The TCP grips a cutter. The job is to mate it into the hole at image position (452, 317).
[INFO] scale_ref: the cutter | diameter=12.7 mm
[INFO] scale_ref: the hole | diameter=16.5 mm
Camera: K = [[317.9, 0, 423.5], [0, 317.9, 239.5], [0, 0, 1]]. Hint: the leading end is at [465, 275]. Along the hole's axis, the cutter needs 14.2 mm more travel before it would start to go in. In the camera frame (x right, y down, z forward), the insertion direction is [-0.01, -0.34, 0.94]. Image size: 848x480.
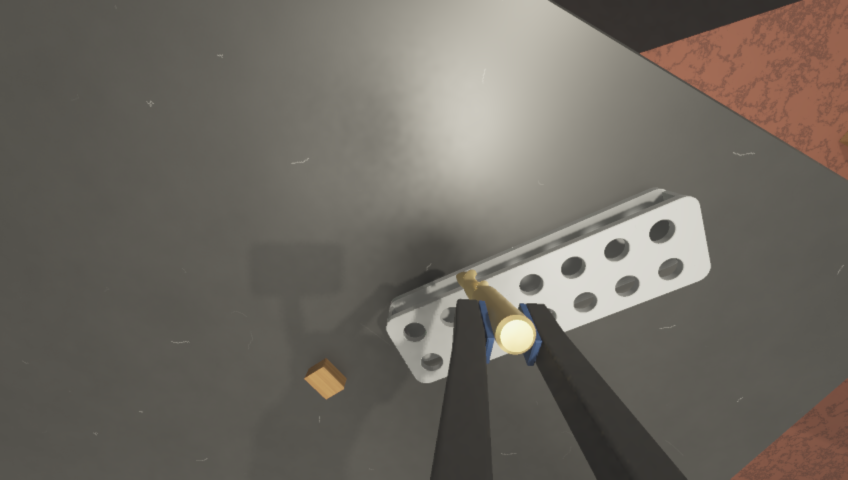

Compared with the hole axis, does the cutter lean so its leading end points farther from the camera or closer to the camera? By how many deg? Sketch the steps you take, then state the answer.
Leading end at [465, 275]
50 mm back along its center line: [483, 296]
If it were straight, that would be at [480, 323]
The difference has a component of 23.8 px closer to the camera
At about 1.84 px/mm, that's 23.8 / 1.84 = 12.9 mm
Its back end leans asin(12.9 / 50) = 15° that way, so its leading end points farther from the camera
Answer: Farther, 15 degrees

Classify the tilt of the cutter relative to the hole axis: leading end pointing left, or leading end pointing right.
Left

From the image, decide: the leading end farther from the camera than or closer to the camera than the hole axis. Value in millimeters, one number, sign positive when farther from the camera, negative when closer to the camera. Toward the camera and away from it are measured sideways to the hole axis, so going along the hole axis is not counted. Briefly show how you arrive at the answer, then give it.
Leading end at [465, 275], hole at [452, 317]
Gap along the axis ≈ 14.2 mm
Pushed straight in, it lands at [463, 266]
Its miss has a component of 48.0 px closer to the camera
Scale that way ≈ 1.29 px/mm
Offset = 48.0 / 1.29 = 37.2 mm
Answer: -37.2
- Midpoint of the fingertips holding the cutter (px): [499, 313]
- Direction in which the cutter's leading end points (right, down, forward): [-0.03, -0.08, 1.00]
